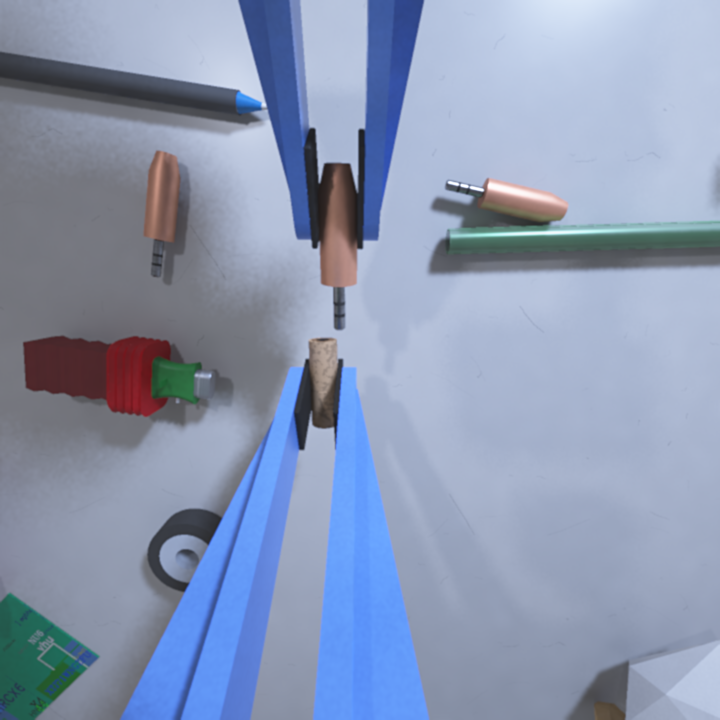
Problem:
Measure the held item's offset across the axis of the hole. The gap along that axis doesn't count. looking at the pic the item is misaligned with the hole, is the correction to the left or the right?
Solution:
to the left
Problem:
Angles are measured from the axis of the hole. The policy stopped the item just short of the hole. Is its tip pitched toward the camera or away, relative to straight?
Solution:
Its tip is pitched away from the camera.
